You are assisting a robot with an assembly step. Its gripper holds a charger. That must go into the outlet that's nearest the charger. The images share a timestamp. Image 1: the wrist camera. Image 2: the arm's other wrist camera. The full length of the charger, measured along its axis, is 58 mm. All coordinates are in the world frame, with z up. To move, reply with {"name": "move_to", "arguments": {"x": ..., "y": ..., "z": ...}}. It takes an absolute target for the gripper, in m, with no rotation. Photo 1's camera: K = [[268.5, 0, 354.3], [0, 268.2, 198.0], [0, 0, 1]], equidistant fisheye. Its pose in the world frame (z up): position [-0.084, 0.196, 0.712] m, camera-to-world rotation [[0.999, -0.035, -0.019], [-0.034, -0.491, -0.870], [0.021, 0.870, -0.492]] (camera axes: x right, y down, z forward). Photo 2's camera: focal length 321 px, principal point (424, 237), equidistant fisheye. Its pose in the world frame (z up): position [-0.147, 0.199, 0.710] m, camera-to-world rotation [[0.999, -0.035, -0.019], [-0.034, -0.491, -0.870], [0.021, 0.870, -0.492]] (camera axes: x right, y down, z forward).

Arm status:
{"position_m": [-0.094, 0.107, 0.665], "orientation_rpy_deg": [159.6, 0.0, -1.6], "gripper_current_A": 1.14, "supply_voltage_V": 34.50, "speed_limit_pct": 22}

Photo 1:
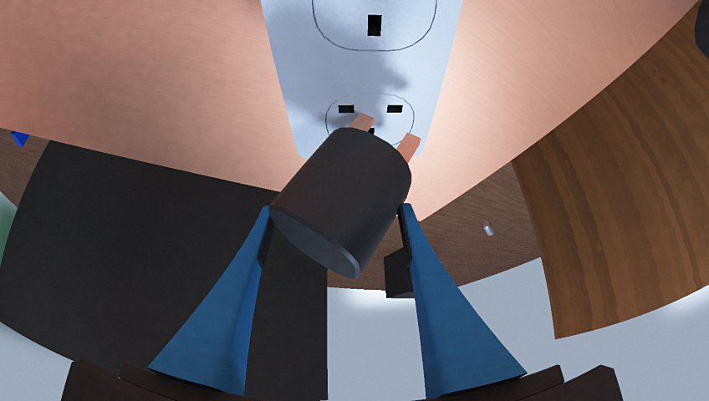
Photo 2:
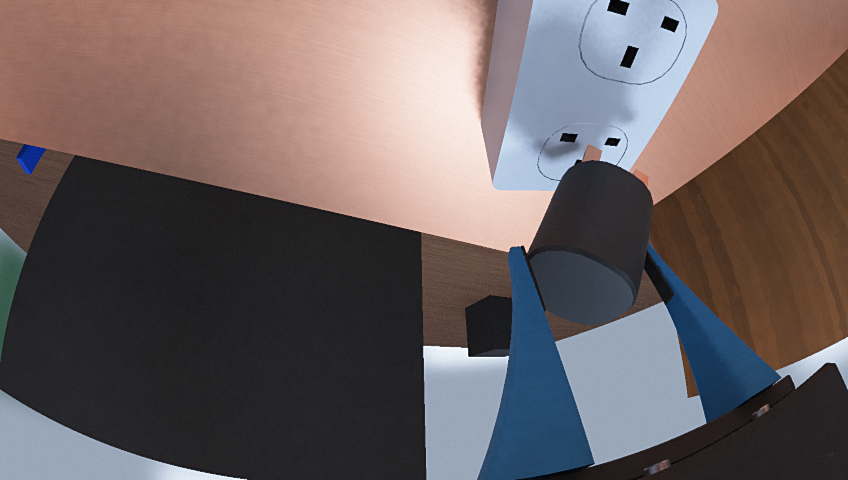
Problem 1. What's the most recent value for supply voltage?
34.50 V
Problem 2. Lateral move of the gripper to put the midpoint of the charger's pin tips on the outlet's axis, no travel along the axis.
{"name": "move_to", "arguments": {"x": -0.102, "y": 0.107, "z": 0.665}}
